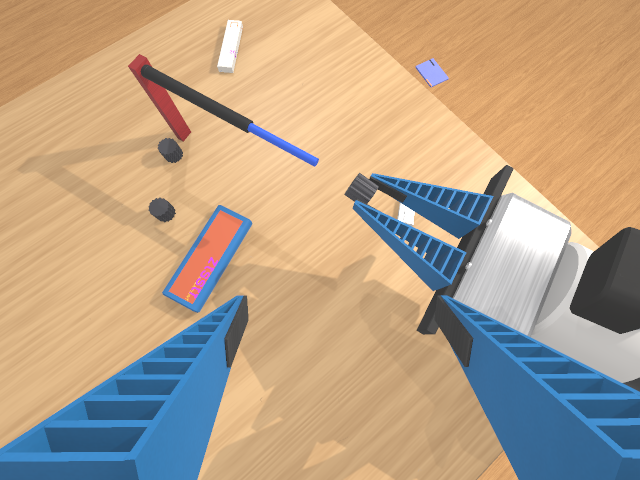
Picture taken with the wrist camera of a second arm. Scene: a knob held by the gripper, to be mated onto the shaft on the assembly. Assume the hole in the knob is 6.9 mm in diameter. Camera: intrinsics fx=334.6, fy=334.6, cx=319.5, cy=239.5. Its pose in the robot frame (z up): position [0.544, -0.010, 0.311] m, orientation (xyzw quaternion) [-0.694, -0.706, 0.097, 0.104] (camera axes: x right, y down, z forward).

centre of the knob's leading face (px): (351, 183)
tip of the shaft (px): (316, 162)
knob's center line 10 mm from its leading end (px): (363, 191)
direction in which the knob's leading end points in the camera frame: [-0.82, -0.56, -0.07]
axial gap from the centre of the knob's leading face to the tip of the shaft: 30 mm
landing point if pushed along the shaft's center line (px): (315, 164)
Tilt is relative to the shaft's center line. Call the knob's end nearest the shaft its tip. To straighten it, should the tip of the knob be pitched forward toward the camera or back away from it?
The tip should be pitched back away from the camera.
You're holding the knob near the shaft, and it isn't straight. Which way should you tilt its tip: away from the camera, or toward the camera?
away
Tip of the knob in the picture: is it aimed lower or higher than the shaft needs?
higher
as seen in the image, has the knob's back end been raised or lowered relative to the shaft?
it's been lowered.
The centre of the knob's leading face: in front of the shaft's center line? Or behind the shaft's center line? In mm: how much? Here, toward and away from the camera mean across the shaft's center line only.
Can't tell exactly from this view: somewhere between 6 mm in front and 7 mm behind. I'd look again from closer, or from another side.
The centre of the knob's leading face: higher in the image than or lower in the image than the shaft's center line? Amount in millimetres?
1 mm lower
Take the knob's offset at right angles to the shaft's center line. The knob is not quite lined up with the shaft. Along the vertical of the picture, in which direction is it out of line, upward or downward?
Downward
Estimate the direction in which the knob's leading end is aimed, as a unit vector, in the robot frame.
[-0.50, -0.84, 0.22]
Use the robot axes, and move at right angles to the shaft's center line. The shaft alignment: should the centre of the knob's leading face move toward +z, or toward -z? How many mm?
0 mm
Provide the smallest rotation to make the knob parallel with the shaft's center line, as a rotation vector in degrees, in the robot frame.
[11, -6, 1]
